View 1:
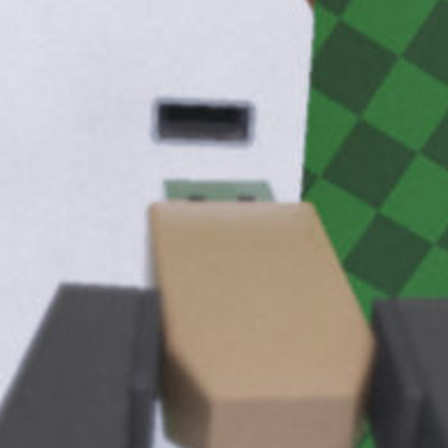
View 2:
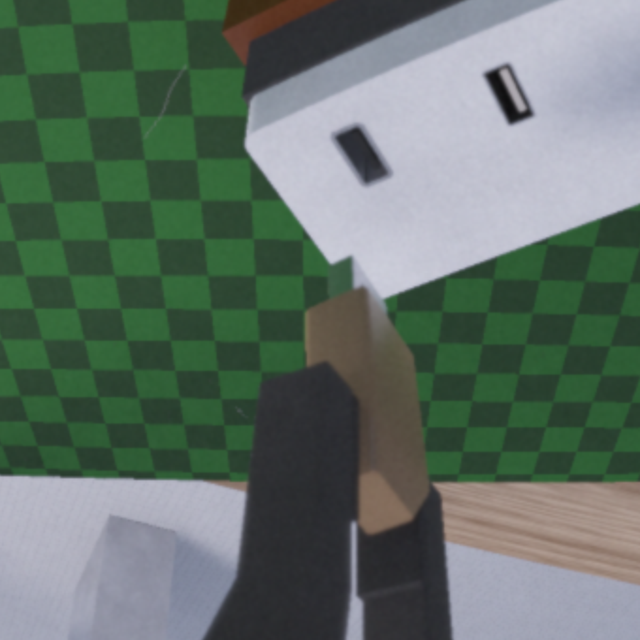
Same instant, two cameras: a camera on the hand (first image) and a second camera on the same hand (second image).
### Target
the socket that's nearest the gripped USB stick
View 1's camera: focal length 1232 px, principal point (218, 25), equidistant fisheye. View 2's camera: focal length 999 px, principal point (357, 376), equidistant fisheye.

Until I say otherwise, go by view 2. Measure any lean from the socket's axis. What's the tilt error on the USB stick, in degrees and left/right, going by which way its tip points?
2° left

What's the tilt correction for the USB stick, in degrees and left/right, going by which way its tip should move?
2° right

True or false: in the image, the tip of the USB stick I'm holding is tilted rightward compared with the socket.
False

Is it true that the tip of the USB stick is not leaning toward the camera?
Yes

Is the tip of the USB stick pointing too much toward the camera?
No

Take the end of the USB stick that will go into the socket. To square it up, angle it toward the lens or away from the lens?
Toward the lens

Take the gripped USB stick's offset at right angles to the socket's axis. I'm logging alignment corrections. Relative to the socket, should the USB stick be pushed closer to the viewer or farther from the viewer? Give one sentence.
It should be pushed closer to the viewer.

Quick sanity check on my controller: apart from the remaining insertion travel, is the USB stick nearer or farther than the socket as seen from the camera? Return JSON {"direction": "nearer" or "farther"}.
{"direction": "farther"}

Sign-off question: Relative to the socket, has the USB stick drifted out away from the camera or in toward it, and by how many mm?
Out away from the camera, 1 mm

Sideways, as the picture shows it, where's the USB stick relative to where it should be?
Too far left
